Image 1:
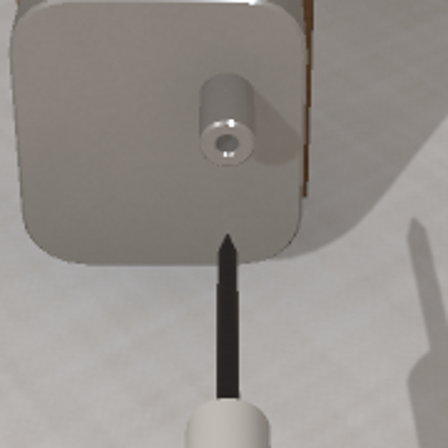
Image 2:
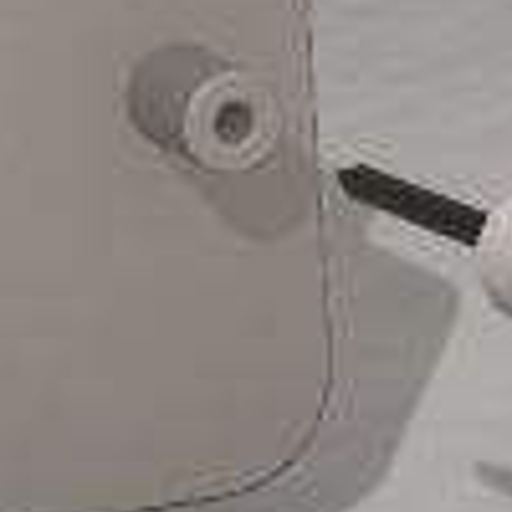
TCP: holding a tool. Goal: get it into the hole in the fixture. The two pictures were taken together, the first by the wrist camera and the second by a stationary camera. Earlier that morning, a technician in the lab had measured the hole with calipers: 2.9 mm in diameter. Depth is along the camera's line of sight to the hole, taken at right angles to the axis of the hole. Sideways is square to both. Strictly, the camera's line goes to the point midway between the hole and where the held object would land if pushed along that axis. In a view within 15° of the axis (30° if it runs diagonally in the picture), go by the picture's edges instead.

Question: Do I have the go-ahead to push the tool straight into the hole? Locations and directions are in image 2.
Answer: Yes. It's lined up and straight, so guide it straight in.
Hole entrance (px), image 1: [227, 145]
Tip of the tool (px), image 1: [227, 234]
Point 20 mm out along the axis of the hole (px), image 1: [227, 249]
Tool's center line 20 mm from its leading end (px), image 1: [227, 354]
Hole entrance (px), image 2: [236, 123]
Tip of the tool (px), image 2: [338, 173]
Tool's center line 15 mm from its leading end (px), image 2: [433, 211]
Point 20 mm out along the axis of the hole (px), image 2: [354, 181]
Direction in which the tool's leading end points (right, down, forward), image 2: [-0.27, -0.19, 0.95]
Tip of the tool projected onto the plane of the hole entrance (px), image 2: [236, 124]
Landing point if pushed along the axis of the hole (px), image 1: [227, 146]
